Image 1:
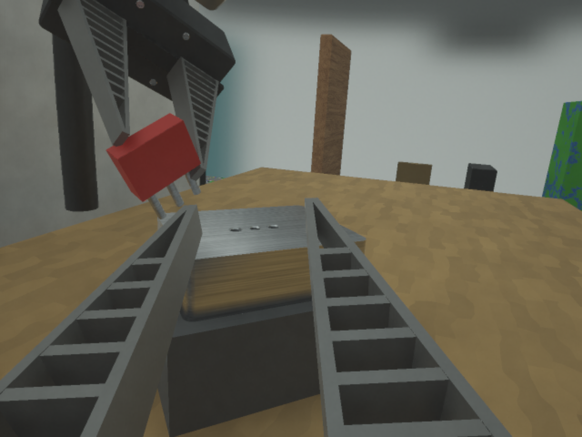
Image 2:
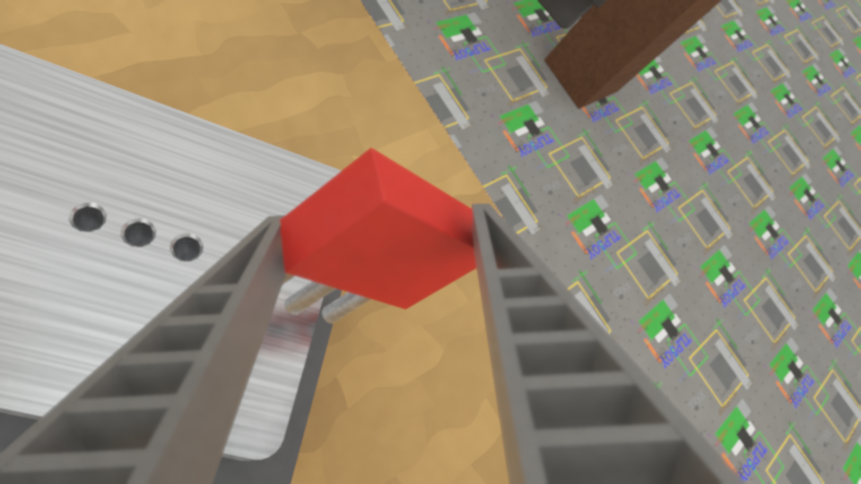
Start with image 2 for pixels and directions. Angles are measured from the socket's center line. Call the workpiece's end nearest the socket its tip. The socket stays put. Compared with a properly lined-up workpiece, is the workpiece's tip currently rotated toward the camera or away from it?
The tip is rotated 17° toward the camera.
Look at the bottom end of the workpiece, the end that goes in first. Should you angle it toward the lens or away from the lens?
away
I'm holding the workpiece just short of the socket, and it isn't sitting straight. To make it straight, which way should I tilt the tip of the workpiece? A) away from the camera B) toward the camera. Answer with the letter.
A
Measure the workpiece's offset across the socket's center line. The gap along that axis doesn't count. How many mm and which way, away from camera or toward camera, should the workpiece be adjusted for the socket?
20.5 mm away from the camera.
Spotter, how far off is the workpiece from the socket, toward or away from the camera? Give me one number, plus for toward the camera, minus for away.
+20.5 mm
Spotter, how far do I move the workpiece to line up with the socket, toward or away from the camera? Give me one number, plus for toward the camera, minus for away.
-20.5 mm
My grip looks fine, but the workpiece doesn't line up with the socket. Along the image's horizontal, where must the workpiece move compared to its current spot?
To the left of it.
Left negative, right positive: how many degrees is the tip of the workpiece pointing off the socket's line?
-29°
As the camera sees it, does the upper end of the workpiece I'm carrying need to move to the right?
No
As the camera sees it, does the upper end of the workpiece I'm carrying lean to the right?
Yes
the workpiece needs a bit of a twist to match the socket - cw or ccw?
cw
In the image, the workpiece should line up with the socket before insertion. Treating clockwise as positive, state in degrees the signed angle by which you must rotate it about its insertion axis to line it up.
+16°
